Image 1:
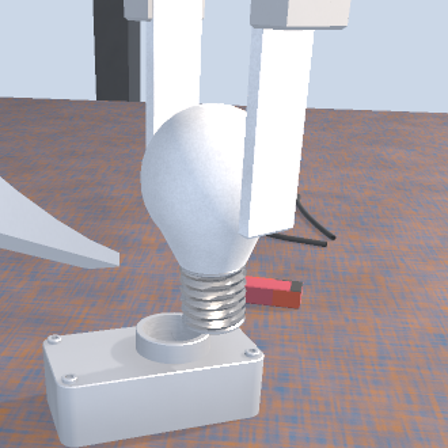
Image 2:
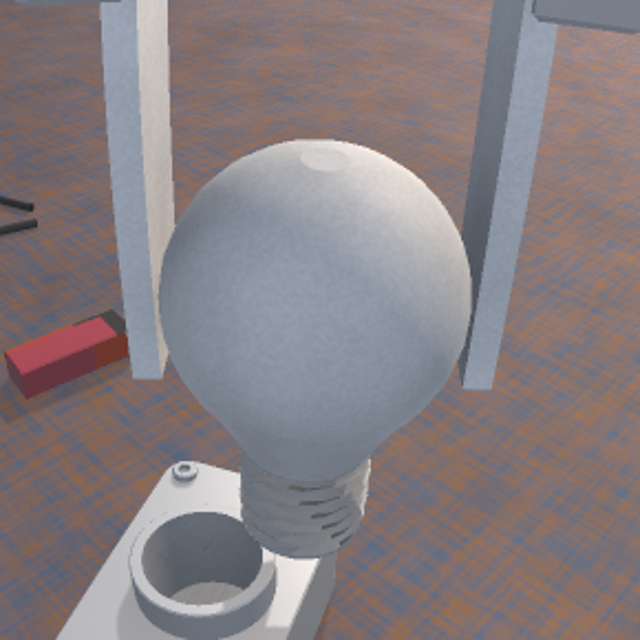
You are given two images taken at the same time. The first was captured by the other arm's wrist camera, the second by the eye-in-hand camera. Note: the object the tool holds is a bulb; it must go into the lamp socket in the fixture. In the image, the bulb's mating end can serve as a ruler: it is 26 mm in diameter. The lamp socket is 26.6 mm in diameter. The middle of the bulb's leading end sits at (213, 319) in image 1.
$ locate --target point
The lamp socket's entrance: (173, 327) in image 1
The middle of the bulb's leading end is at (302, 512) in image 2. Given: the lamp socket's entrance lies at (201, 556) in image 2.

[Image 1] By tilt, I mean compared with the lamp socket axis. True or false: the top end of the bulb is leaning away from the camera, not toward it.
False

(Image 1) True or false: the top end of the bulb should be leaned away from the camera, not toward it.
True

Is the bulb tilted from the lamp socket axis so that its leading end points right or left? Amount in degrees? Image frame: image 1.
right, 3°

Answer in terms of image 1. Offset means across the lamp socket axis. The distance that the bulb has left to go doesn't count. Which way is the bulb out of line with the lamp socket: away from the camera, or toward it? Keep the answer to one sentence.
It is out of line toward the camera.
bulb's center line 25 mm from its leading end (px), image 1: (212, 261)
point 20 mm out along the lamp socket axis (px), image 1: (174, 283)
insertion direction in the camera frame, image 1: [-0.02, 0.88, 0.48]
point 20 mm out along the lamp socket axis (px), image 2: (194, 491)
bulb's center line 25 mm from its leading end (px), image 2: (306, 430)
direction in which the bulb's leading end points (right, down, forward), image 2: [-0.11, 0.72, 0.68]
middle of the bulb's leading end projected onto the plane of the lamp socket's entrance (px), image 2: (301, 546)
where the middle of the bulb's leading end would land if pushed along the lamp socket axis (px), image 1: (212, 344)

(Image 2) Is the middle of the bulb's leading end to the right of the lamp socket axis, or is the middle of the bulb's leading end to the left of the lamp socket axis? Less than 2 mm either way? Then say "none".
right

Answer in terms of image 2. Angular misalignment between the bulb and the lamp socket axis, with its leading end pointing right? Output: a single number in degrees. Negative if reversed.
-1
